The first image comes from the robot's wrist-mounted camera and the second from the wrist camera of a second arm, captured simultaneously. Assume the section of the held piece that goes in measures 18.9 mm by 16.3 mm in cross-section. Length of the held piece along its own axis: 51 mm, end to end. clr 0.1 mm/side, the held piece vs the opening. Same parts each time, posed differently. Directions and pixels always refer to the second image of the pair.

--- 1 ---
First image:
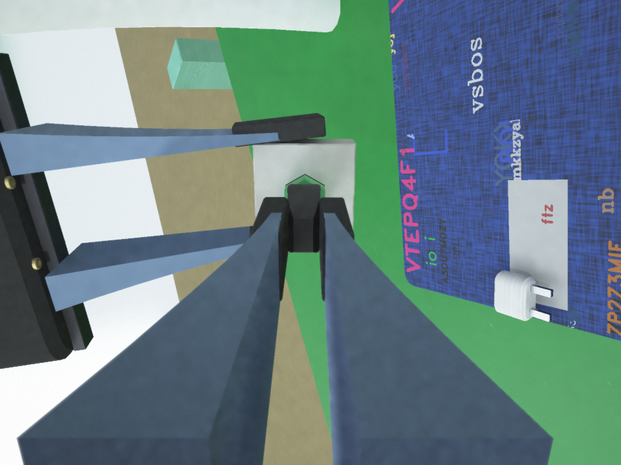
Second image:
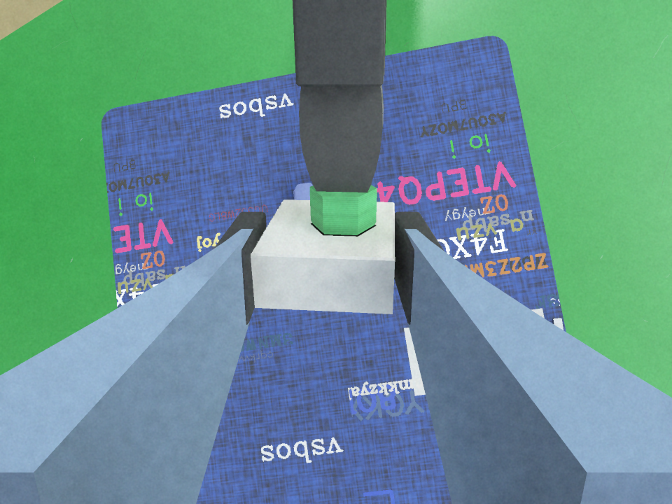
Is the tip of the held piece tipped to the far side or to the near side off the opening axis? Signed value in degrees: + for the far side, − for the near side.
0

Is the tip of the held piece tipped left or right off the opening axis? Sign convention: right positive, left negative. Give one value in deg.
0
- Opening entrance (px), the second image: (343, 224)
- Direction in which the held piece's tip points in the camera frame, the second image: [0.01, 0.91, 0.42]

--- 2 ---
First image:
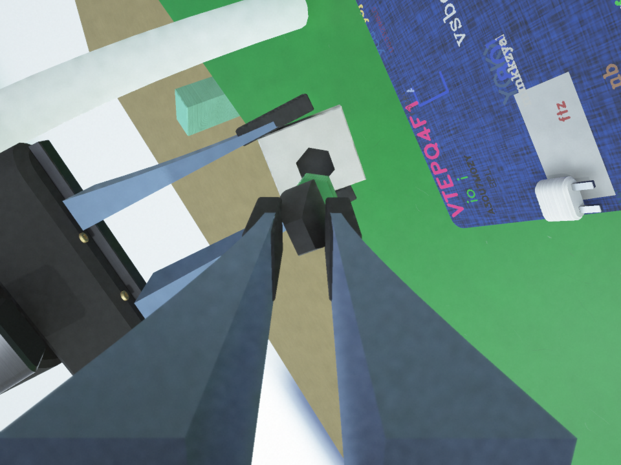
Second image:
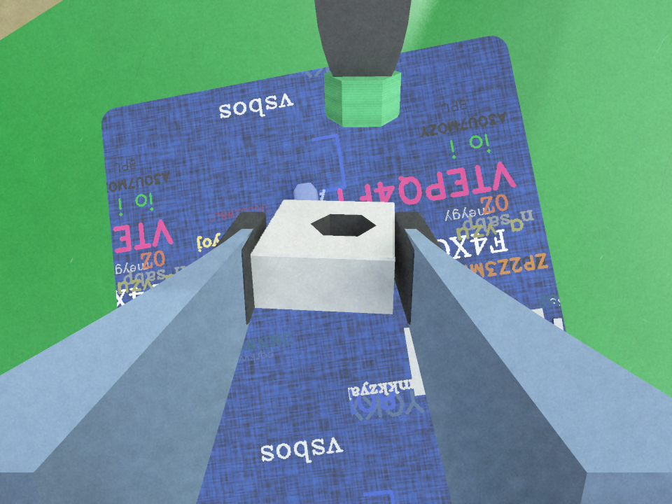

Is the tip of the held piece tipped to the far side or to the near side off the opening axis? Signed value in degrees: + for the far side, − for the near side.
7

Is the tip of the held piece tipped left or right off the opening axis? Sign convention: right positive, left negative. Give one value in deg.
0
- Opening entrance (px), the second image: (343, 224)
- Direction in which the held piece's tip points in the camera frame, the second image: [0.02, 0.85, 0.53]
